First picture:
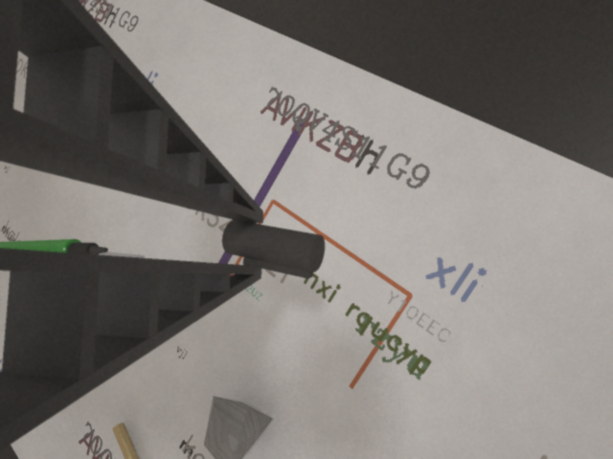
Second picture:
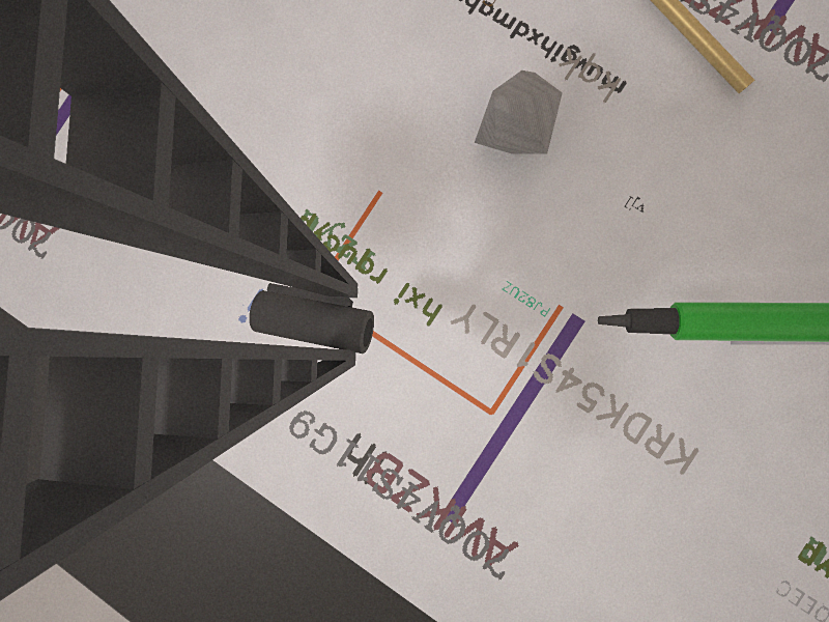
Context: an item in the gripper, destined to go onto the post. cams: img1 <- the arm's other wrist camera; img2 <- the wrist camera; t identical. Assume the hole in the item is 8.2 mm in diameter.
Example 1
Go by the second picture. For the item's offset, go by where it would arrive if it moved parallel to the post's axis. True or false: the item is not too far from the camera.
False
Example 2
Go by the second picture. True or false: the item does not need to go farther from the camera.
True
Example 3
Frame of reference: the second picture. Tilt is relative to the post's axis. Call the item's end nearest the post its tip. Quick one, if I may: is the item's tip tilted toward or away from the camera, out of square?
Toward
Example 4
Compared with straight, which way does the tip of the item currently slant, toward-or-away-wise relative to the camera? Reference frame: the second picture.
Toward the camera
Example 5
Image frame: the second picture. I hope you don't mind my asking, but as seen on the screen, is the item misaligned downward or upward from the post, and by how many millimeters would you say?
Downward, 3.9 mm
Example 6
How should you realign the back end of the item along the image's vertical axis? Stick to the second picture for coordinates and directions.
Tilt it down
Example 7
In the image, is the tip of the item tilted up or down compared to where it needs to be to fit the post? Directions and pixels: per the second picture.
down
